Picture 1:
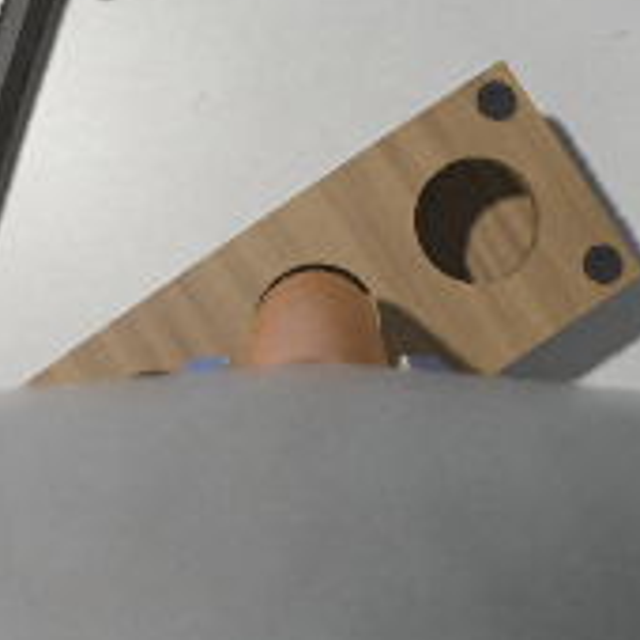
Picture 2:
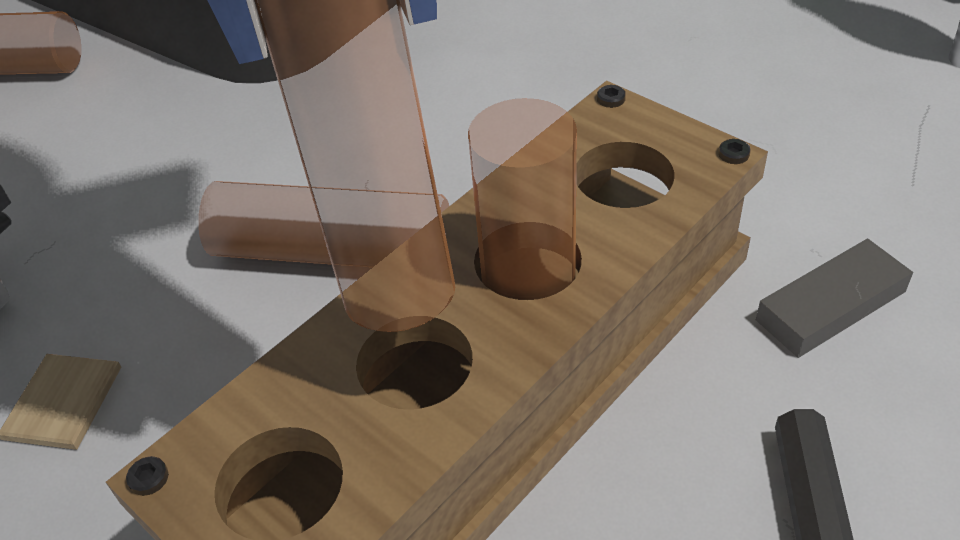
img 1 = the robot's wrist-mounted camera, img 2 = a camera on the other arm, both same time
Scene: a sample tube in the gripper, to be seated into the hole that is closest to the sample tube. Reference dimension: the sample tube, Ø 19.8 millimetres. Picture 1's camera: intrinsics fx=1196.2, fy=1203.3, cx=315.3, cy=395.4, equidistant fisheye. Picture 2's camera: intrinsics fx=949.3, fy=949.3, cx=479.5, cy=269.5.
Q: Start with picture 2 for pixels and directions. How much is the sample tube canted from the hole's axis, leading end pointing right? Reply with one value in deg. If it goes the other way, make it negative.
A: 2

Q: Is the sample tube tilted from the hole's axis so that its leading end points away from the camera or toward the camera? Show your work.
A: If it were straight, the sample tube would be seen about 42° from end-on
It's seen about 52° from end-on
Its back end leans 52 - 42 = 10° away from the camera, so its leading end points toward the camera
=> Toward

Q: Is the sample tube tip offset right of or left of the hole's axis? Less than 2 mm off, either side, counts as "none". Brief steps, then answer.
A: Leading end at (400, 297), hole at (414, 360)
Gap along the axis ≈ 18.4 mm
Pushed straight in, it lands at (413, 361)
Its miss has a component of 1.4 px left
Scale that way ≈ 5.26 px/mm
Offset = 1.4 / 5.26 = 0.3 mm
=> none

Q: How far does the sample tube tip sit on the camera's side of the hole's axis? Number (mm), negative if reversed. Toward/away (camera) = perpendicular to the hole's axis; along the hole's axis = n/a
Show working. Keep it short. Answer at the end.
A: Leading end at (400, 297), hole at (414, 360)
Gap along the axis ≈ 18.4 mm
Pushed straight in, it lands at (413, 361)
Its miss has a component of 0.2 px toward the camera
Scale that way ≈ 4.13 px/mm
Offset = 0.2 / 4.13 = 0.0 mm
=> 0.0
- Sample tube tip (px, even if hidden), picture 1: (315, 331)
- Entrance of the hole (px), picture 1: (317, 327)
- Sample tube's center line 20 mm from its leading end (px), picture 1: (315, 360)
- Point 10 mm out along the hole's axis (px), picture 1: (315, 329)
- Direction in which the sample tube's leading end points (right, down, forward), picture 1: [0.00, -0.26, 0.97]
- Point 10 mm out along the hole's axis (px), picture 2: (407, 327)
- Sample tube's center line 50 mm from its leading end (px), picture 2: (336, 33)
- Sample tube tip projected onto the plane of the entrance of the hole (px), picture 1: (318, 326)
